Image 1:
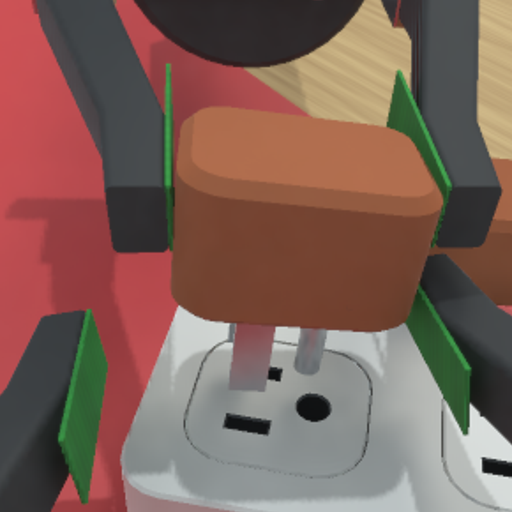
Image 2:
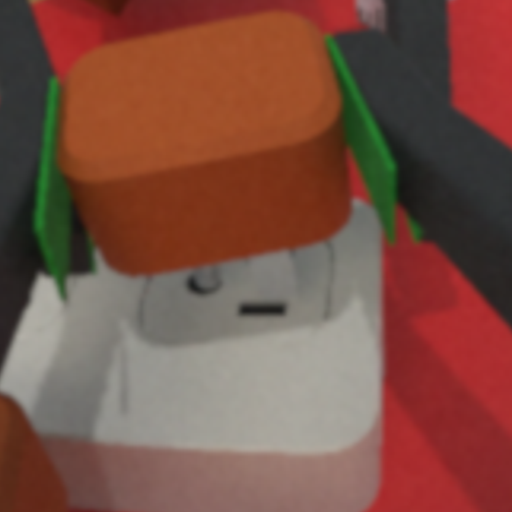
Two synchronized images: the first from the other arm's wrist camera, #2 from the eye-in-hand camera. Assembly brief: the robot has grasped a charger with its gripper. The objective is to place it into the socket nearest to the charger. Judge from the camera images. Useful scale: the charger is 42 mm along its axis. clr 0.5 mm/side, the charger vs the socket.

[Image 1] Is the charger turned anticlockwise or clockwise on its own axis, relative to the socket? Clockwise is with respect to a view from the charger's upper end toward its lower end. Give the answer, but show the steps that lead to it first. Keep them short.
Across its lower end, its midline runs from (228, 364) to (318, 369)
Matched to the socket, that would run from (229, 357) to (318, 375)
So it's rolled about 12° anticlockwise
So: Anticlockwise
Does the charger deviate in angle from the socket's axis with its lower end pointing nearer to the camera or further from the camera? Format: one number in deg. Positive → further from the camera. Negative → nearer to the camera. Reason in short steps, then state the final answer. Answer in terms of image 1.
Lower end at (273, 366)
30 mm back along its center line: (298, 221)
If it were straight, that would be at (288, 233)
The difference has a component of 15.0 px further from the camera
At about 3.95 px/mm, that's 15.0 / 3.95 = 3.8 mm
Its upper end leans asin(3.8 / 30) = 7° that way, so its lower end points nearer to the camera
So: -7
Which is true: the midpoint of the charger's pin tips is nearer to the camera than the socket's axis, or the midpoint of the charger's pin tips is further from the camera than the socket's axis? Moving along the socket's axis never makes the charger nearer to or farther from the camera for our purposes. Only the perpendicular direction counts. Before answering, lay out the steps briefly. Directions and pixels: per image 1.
Image 1: lower end at (273, 366), socket at (281, 401)
Image 2: lower end at (244, 272), socket at (237, 281)
Let g be the gap along the axis, d the offset away from image 1's camera, and s the offset to the right in image 1
s ≈ -2.1 mm
In image 1 it looks 6.1 mm out along the axis: 0.64 g + 0.77 d + 0.01 s = 6.1
In image 2 it looks 1.3 mm out along the axis: 0.71 g - 0.7 d + 0.13 s = 1.3
Solving: g = 5.5 mm, d = 3.4 mm
So: Further
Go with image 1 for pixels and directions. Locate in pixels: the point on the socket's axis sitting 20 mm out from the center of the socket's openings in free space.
(291, 323)
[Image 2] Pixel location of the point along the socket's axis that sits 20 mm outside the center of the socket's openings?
(221, 194)
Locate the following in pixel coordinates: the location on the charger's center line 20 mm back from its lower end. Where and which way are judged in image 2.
(221, 192)
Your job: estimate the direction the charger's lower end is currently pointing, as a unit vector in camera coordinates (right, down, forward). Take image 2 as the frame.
[0.15, 0.73, 0.66]
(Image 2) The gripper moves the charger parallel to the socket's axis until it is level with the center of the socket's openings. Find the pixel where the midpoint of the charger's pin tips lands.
(248, 295)
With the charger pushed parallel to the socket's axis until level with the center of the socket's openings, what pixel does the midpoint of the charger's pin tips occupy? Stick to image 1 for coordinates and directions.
(271, 386)
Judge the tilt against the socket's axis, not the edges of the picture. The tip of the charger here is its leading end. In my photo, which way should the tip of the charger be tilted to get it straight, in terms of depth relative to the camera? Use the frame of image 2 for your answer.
Toward the camera
